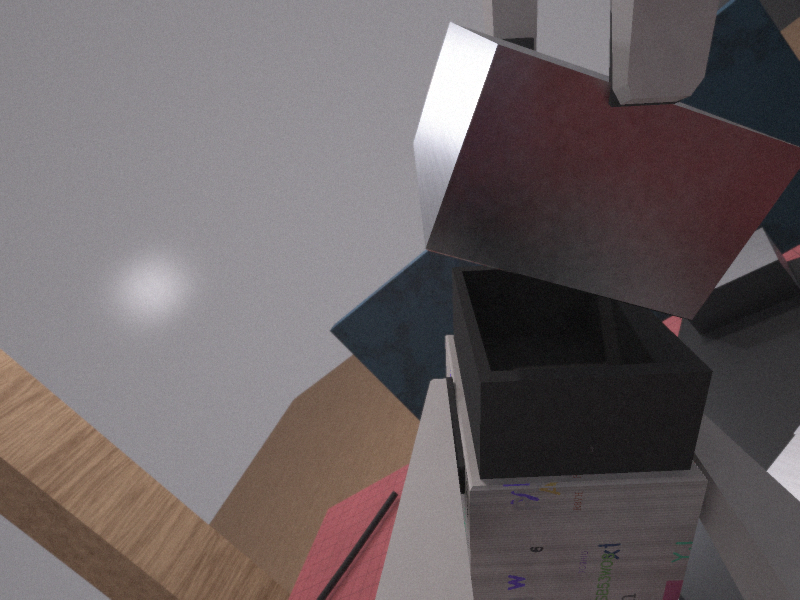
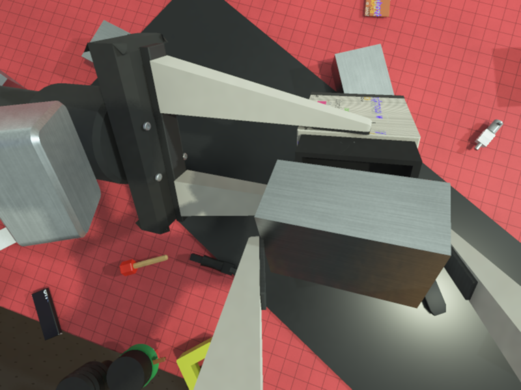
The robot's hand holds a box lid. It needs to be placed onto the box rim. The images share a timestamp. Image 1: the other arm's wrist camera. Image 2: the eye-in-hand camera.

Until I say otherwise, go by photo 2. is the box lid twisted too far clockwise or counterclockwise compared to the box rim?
counterclockwise
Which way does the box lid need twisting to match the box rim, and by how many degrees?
Clockwise, 2°
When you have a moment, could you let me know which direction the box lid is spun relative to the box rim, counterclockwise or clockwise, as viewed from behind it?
Counterclockwise
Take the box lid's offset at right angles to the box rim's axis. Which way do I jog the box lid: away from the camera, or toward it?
away
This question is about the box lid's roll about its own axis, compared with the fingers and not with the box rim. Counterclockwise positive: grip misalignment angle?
+6°
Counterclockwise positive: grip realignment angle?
-6°
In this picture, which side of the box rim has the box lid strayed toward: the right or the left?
It has strayed toward the right.
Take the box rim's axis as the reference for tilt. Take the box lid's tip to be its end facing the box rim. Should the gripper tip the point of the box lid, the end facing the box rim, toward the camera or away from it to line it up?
Away from it
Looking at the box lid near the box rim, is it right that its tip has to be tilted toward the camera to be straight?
No
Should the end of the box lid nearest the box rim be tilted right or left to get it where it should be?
left
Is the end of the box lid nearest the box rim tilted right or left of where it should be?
right
